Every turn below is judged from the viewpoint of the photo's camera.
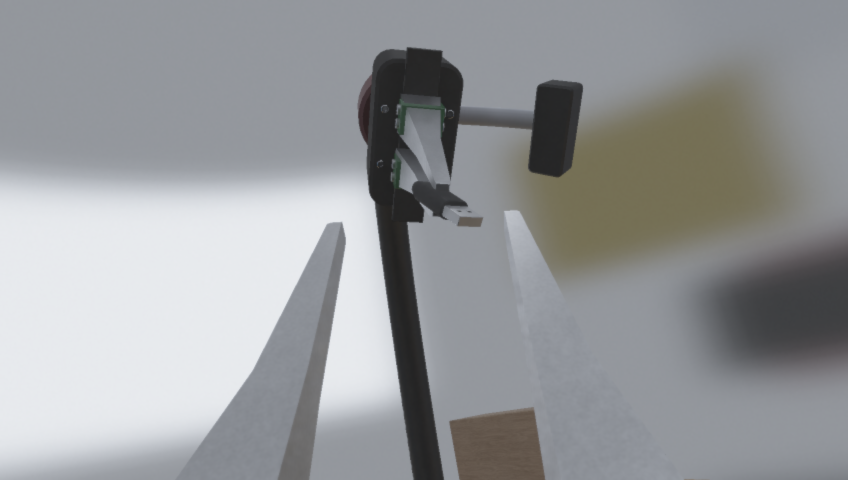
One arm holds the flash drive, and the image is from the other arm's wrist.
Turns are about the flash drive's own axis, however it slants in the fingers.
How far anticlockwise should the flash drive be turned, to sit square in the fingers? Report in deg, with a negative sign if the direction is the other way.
8.2
